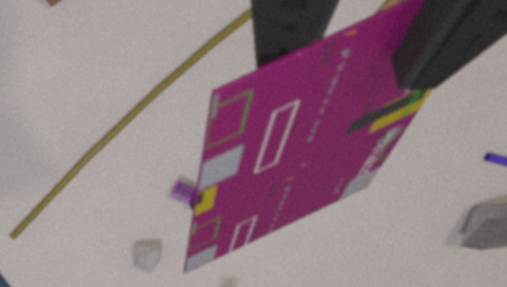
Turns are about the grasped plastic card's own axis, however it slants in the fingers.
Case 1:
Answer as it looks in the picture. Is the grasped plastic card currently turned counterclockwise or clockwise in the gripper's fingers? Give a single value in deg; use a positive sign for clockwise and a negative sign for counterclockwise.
-24

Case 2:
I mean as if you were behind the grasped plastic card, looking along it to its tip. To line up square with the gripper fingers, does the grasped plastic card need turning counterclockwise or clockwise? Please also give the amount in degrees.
Clockwise, 24°

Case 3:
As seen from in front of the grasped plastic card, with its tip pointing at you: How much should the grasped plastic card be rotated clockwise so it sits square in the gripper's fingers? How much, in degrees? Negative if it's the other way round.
-24

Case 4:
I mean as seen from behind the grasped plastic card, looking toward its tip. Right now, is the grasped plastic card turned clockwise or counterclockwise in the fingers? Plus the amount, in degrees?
Counterclockwise, 24°
